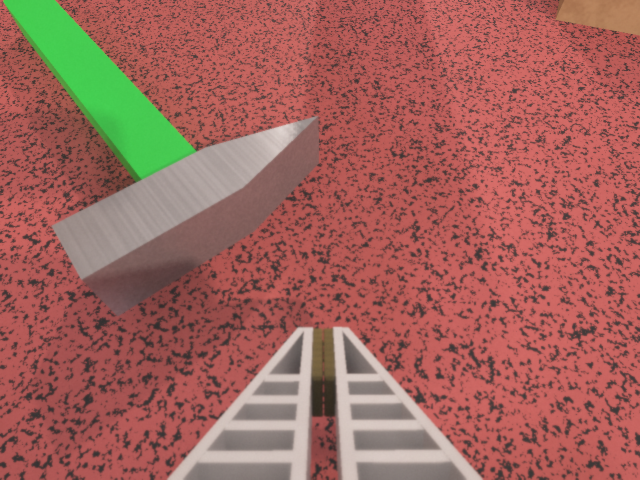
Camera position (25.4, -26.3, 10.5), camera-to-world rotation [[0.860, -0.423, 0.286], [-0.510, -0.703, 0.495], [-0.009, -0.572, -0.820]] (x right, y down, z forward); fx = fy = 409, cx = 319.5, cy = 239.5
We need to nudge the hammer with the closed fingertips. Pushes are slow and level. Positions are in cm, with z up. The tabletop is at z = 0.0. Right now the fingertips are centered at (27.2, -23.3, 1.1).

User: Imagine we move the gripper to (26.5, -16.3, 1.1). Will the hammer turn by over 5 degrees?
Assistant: Yes.

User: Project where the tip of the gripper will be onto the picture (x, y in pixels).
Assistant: (189, 173)

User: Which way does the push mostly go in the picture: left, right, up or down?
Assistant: up

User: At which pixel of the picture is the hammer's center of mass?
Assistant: (178, 193)

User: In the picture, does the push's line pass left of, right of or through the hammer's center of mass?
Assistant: Right of it
